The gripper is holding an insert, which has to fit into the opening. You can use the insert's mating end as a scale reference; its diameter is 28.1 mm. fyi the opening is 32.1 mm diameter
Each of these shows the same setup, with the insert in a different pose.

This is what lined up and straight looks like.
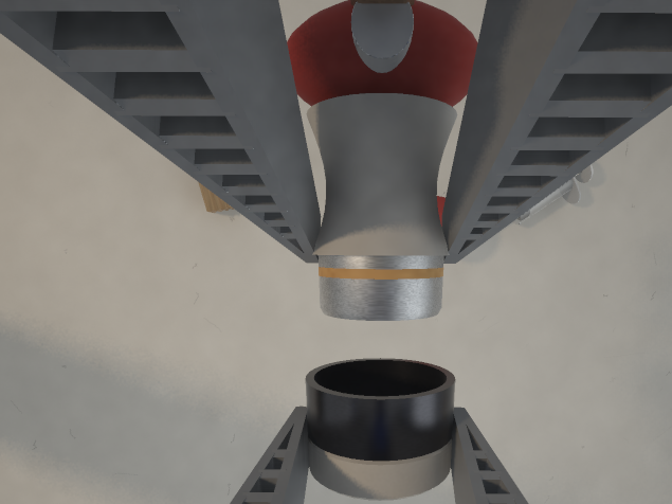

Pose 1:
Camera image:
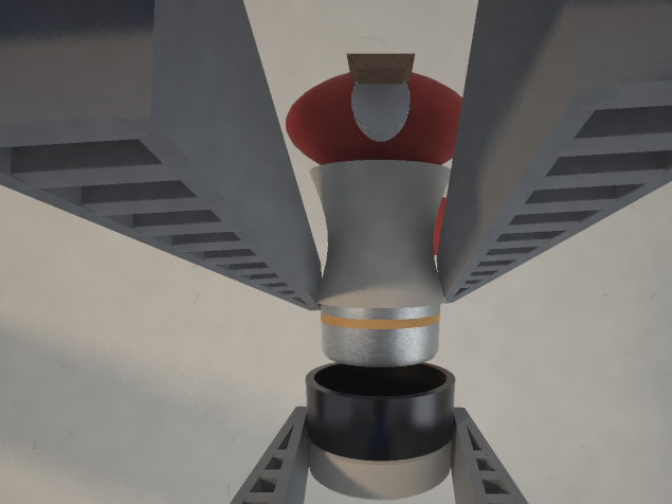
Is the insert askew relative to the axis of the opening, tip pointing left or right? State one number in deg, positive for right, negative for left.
0
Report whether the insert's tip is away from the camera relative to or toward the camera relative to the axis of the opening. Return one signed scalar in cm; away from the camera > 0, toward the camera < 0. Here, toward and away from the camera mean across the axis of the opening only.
0.19
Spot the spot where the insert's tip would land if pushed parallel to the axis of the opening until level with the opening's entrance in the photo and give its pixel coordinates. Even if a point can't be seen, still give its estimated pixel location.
(380, 373)

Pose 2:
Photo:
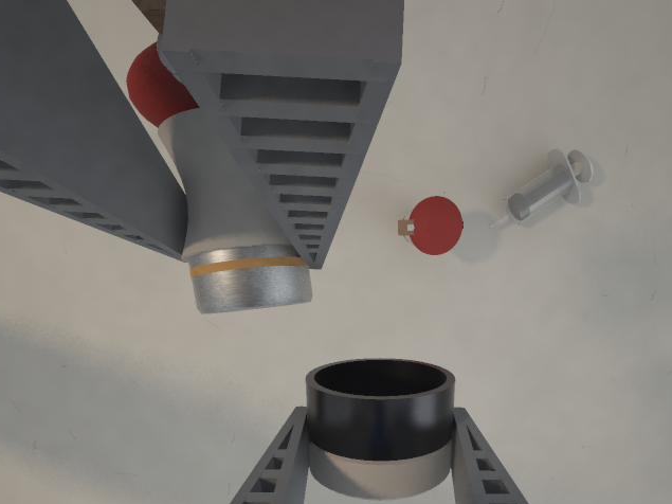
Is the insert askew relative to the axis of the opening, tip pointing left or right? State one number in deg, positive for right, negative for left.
6
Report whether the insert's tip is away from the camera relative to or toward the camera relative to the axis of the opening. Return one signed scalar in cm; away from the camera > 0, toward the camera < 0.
1.20
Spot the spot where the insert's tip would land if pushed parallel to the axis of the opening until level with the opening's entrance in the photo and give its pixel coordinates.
(261, 366)

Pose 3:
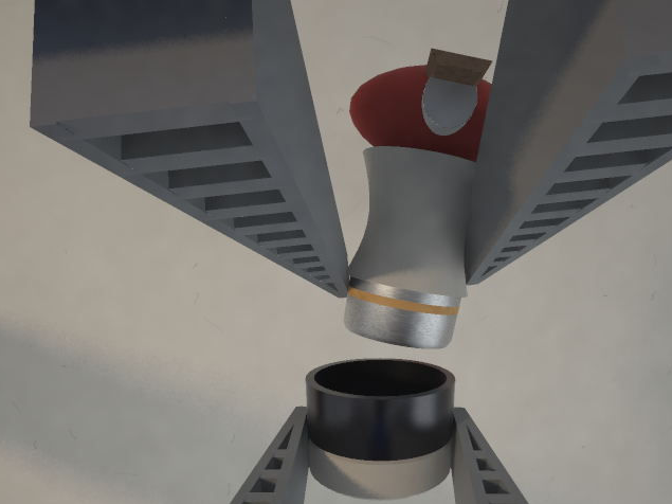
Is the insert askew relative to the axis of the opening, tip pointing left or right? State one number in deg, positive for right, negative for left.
-10
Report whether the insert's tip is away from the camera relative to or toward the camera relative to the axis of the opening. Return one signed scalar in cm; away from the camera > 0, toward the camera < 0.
0.91
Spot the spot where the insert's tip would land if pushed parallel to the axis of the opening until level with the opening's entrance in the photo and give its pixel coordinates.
(395, 366)

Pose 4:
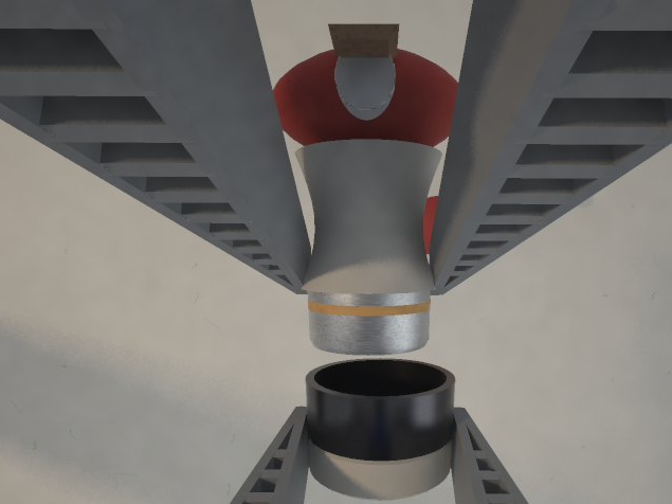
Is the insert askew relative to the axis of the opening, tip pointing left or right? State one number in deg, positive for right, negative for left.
0
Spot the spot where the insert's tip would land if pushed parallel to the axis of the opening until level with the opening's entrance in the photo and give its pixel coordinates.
(369, 375)

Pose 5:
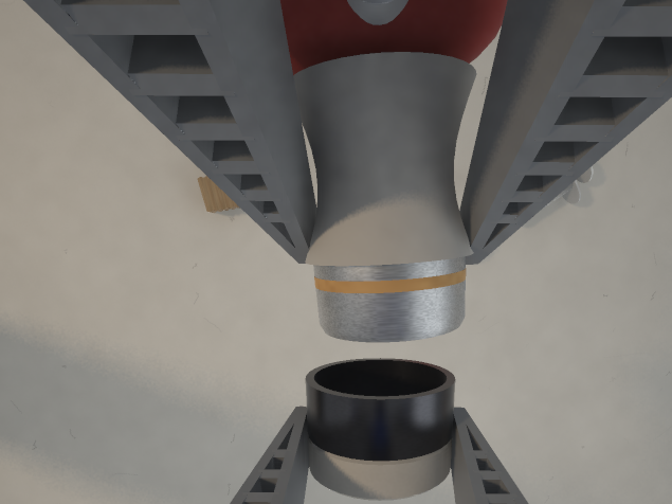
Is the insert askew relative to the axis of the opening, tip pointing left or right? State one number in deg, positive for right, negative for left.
3
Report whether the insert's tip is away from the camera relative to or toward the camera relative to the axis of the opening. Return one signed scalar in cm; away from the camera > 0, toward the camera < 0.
-1.74
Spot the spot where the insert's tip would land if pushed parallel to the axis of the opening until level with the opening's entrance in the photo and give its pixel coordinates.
(391, 398)

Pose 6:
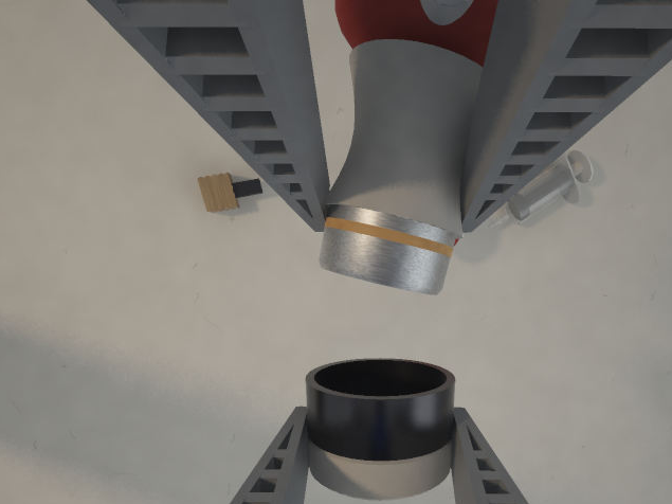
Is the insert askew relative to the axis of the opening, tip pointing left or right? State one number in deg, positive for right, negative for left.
-13
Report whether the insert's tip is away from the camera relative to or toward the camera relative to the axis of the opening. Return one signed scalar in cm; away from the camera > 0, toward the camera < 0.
-0.22
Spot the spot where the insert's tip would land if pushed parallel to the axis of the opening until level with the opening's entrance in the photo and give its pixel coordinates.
(379, 378)

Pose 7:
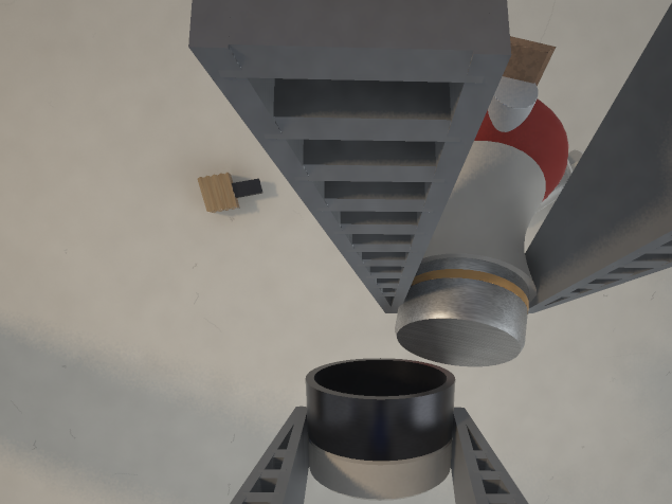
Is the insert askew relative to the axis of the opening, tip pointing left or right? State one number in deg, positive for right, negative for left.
-7
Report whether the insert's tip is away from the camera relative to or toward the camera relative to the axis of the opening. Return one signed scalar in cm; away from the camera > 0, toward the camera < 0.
-0.74
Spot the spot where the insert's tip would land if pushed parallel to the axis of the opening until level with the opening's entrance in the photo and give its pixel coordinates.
(454, 386)
